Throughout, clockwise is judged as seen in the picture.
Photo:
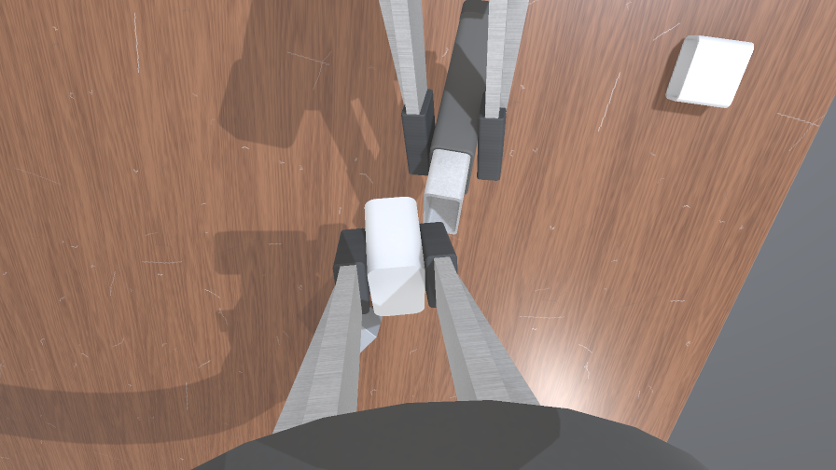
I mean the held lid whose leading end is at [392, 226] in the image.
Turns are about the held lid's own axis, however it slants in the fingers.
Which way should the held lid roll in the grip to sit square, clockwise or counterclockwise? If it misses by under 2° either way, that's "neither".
neither
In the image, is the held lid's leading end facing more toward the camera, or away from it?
away
